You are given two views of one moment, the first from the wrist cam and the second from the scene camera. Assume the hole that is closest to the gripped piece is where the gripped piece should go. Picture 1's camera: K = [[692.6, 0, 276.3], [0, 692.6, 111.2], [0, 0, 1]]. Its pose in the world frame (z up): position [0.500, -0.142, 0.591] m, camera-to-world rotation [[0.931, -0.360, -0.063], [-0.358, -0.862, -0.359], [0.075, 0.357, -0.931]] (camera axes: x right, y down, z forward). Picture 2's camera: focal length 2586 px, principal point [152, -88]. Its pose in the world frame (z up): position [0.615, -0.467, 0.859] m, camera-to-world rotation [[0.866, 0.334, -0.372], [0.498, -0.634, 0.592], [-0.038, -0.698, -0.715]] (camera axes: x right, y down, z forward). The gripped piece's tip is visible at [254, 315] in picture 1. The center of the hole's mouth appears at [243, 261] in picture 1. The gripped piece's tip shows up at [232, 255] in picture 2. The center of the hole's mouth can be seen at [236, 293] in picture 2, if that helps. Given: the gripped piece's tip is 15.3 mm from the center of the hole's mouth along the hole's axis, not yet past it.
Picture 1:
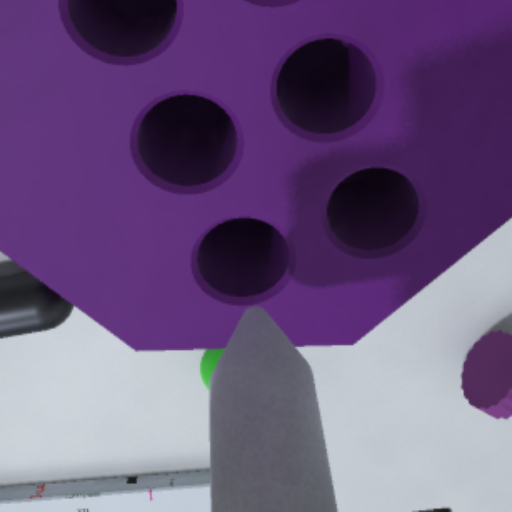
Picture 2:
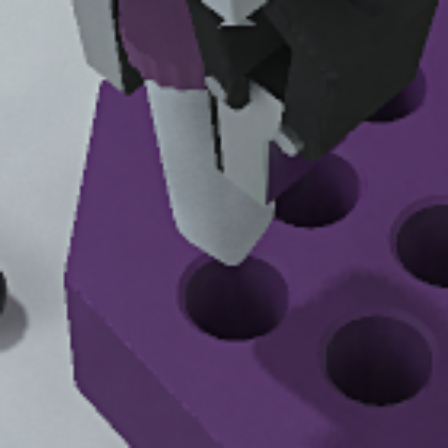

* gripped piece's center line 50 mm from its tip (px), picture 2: [204, 98]
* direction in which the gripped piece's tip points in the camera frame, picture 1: [-0.10, -0.47, 0.88]
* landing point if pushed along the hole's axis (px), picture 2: [233, 304]
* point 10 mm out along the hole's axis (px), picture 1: [245, 289]

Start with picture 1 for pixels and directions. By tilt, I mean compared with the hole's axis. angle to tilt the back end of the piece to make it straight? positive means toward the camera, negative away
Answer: +7°

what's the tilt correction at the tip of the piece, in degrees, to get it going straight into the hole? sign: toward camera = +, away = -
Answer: -7°

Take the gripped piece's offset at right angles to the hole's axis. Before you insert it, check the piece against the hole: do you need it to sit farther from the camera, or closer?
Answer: Closer

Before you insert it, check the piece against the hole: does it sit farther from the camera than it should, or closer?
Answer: Farther
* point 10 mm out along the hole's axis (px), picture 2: [235, 260]
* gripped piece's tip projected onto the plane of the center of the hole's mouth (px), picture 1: [251, 269]
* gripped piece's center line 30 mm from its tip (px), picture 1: [268, 456]

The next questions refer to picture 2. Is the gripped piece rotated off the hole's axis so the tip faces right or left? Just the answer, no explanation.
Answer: right

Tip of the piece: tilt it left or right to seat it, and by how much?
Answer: Left by 5°
